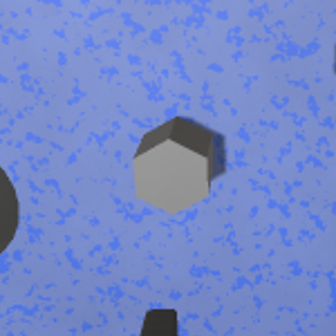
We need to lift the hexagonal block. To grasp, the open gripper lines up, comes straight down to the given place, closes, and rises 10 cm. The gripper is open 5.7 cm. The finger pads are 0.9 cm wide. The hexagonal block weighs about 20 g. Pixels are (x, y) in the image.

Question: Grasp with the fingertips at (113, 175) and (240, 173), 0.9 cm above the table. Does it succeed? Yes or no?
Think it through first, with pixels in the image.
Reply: Way in: clear.
The fingers overlap it by 1.8 cm from their tips.
Width at the pads: 3.0 cm
Once gripped, the pads press on it head-on.
Weight: about 20 g
Center of mass: (175, 164), 0.8 cm horizontally from the middle of where it's gripped
The pads can hold that.
Answer: Yes
